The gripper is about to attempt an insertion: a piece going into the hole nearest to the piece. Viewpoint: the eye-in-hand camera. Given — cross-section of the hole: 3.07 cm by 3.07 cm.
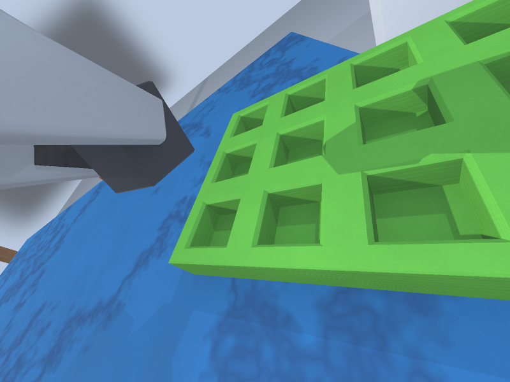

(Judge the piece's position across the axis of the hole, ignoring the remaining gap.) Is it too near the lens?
Yes
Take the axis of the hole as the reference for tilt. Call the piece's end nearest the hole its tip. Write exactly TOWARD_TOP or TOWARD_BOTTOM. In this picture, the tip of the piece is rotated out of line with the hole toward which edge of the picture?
TOWARD_BOTTOM
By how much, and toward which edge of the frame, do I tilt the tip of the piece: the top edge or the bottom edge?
15.8° toward the top edge
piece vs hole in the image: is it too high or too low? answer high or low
high
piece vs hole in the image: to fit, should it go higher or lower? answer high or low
low
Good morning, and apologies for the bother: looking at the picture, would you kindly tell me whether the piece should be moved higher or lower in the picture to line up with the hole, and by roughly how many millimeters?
Lower, by 3.1 mm
